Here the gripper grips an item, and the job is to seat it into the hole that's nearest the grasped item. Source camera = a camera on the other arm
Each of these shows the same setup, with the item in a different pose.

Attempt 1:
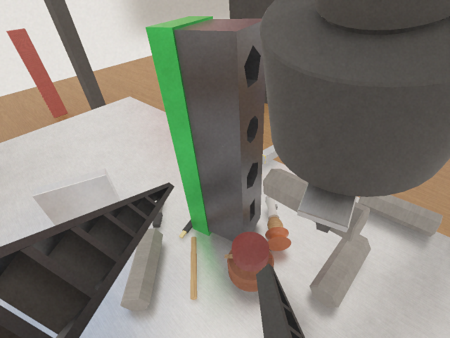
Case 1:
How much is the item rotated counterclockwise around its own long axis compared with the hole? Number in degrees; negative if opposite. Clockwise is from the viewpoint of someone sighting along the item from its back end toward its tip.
0.5
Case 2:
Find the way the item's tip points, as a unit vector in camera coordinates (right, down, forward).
[-0.66, -0.36, 0.66]

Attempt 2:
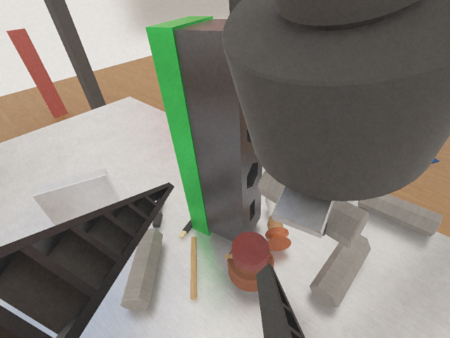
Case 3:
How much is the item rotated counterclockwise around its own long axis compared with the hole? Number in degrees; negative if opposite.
19.9
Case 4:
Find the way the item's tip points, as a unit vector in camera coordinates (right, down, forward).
[-0.67, -0.41, 0.62]
